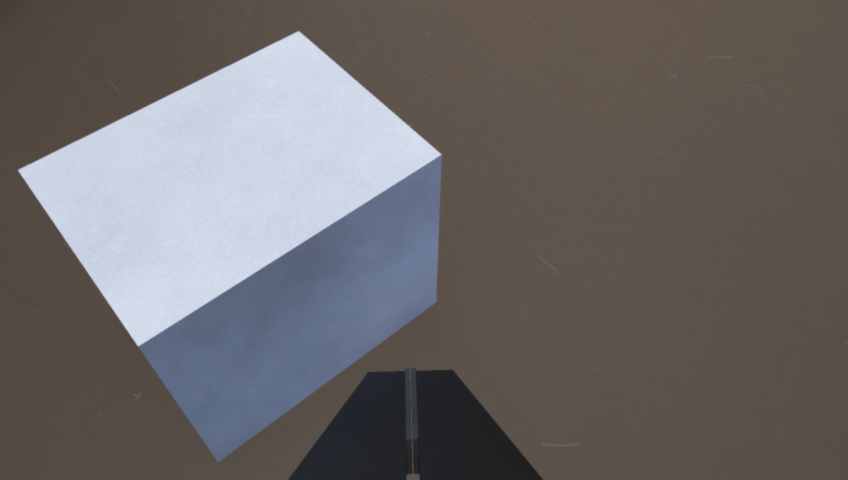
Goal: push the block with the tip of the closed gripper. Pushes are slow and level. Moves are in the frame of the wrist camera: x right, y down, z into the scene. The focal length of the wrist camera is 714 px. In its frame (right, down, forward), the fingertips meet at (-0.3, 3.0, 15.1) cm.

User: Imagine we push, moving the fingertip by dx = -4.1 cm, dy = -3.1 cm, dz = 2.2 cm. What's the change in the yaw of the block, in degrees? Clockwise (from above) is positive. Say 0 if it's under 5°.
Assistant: 20

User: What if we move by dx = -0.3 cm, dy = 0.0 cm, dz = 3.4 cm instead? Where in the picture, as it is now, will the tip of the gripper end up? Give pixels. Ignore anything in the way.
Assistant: (402, 356)

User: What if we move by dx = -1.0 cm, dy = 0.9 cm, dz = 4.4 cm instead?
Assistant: (376, 383)
